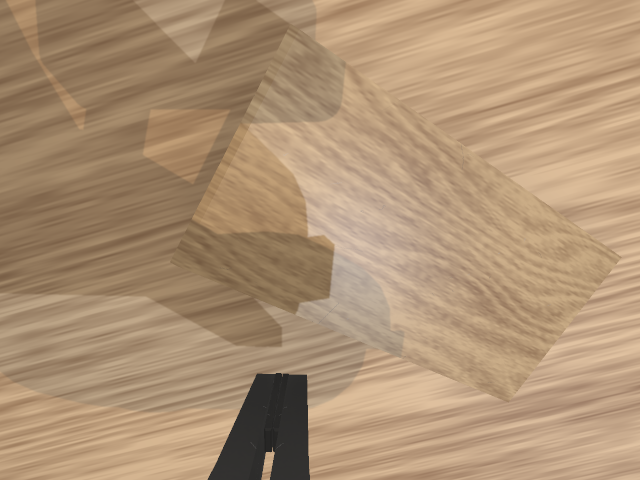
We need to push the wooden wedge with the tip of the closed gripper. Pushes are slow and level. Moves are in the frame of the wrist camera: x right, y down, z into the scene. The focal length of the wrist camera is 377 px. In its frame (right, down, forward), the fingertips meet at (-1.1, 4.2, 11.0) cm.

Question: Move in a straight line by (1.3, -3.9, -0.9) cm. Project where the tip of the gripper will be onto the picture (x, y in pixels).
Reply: (327, 250)

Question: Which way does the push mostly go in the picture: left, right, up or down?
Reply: up

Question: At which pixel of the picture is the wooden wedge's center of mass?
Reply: (374, 226)

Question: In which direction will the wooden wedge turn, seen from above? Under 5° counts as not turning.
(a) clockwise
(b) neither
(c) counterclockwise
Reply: a
